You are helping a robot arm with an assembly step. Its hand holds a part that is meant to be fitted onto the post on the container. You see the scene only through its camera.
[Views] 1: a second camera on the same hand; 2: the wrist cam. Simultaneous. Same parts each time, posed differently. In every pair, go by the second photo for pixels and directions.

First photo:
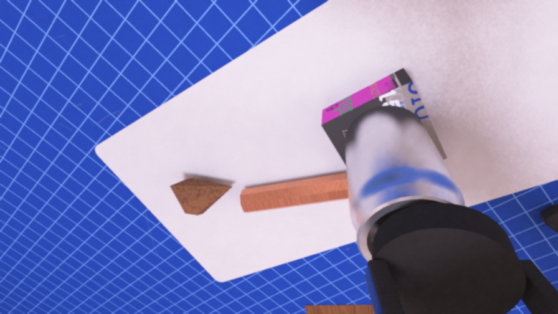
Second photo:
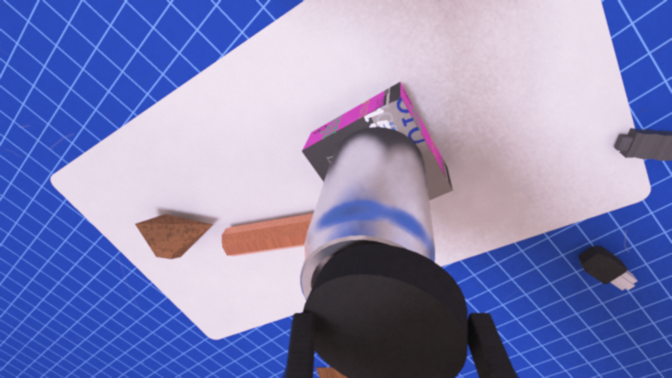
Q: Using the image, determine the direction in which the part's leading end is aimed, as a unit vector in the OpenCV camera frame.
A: [0.28, -0.48, 0.83]

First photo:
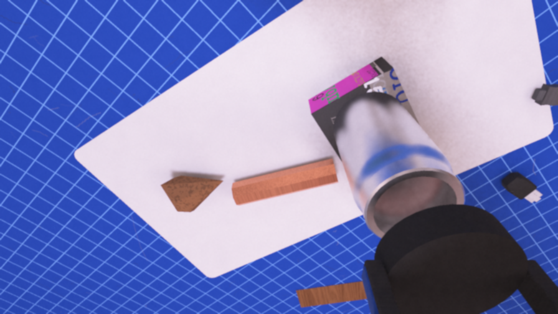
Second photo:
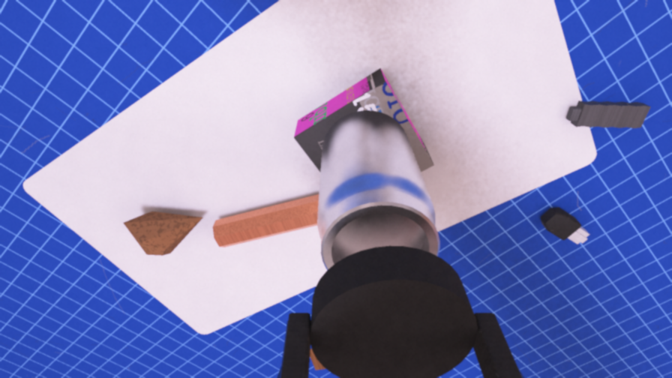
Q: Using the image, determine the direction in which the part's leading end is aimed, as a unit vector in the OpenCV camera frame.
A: [0.00, -0.53, 0.85]

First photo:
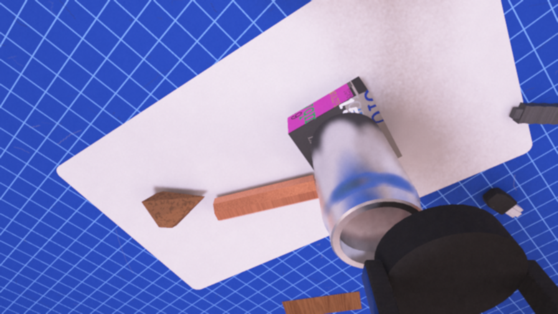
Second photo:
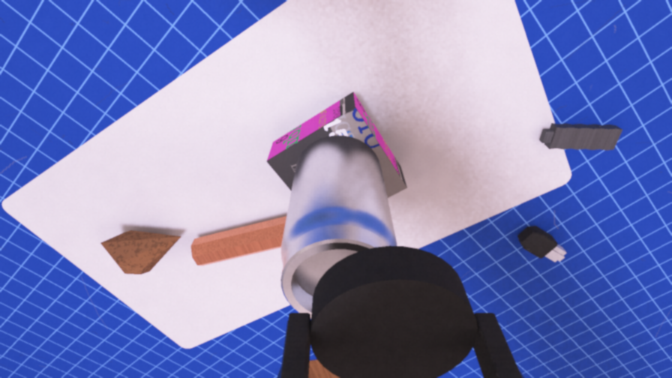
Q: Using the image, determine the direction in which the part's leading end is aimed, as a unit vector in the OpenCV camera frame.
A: [0.00, -0.53, 0.85]

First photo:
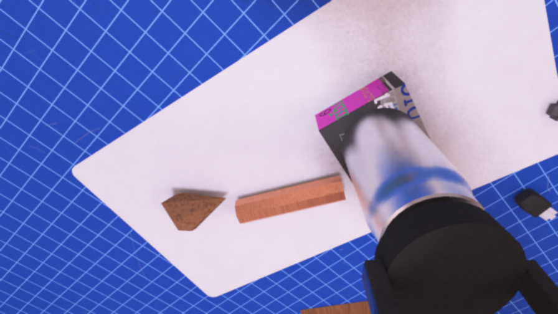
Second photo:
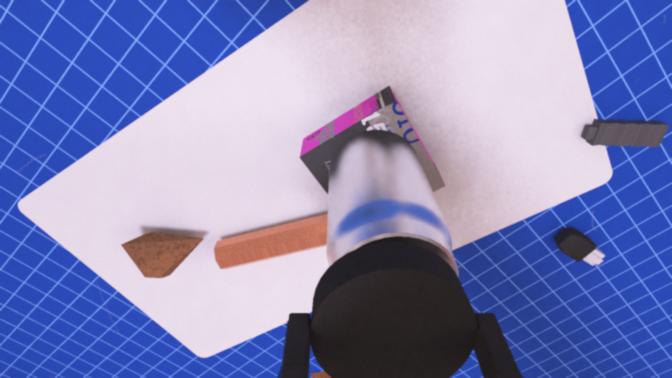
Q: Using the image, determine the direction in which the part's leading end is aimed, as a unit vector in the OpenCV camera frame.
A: [0.00, -0.40, 0.91]

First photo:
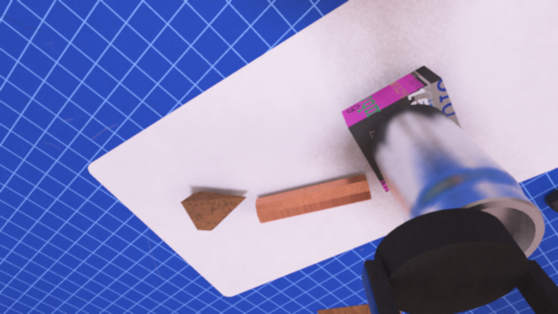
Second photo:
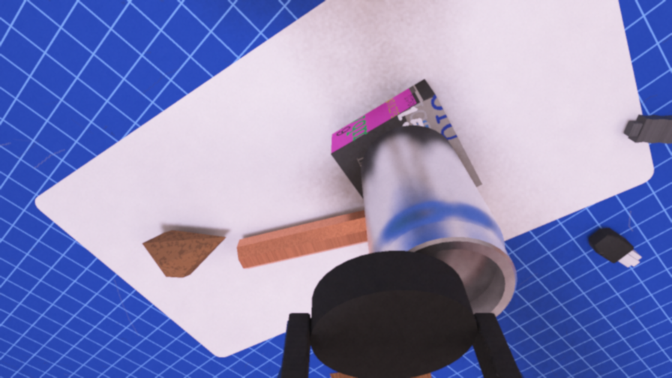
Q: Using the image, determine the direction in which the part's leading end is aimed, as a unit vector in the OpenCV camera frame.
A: [-0.02, -0.62, 0.78]
